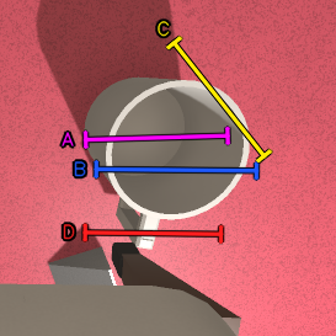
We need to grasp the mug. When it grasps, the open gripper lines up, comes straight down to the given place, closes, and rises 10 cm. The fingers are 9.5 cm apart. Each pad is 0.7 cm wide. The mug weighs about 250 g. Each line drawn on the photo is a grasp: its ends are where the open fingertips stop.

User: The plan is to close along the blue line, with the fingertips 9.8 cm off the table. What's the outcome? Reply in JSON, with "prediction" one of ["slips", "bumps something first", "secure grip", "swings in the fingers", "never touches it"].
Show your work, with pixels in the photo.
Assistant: Open fingertips: (96, 169) and (256, 170)
Way in: clear.
Between the pads: nothing. They close 0.4 cm short of it.
Answer: {"prediction": "never touches it"}
